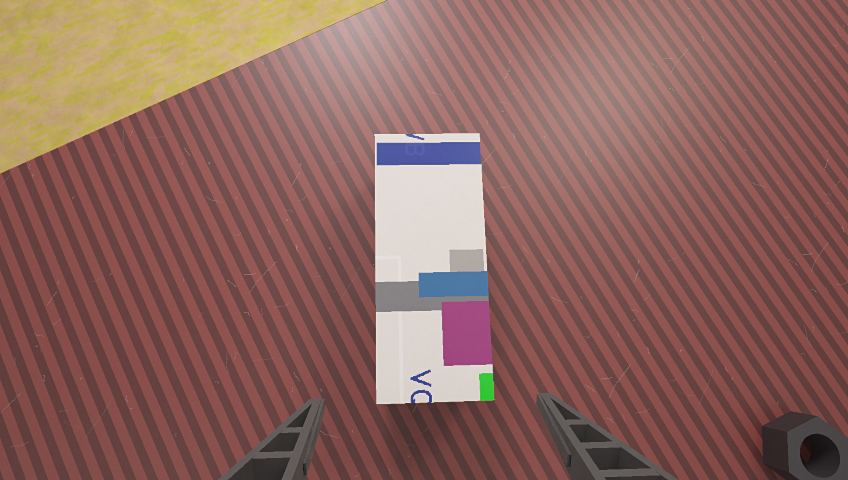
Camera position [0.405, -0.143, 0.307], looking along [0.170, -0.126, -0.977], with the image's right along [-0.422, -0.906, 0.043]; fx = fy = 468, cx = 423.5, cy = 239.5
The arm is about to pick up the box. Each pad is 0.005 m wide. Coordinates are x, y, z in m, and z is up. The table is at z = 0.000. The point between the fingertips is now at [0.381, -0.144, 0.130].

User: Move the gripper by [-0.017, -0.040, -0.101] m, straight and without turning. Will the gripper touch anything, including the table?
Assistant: Yes

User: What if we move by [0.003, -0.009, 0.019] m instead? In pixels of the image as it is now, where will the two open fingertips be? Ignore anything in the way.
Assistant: [336, 391] and [571, 385]

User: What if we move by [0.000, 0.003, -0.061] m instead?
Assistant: [339, 389] and [495, 385]
